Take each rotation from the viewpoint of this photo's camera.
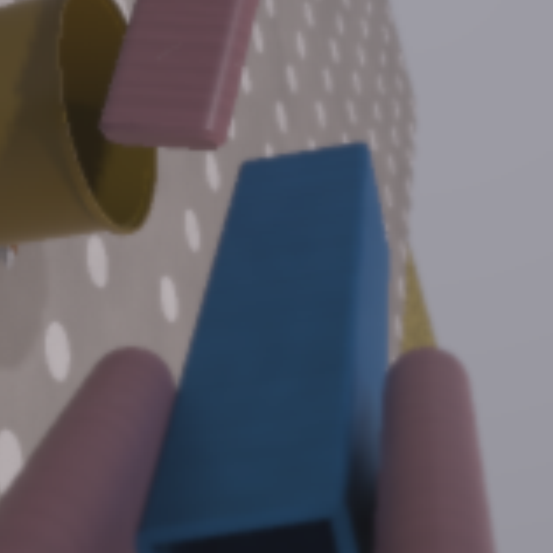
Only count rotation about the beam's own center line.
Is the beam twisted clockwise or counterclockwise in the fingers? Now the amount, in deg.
10 degrees counterclockwise

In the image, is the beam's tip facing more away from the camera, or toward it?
away
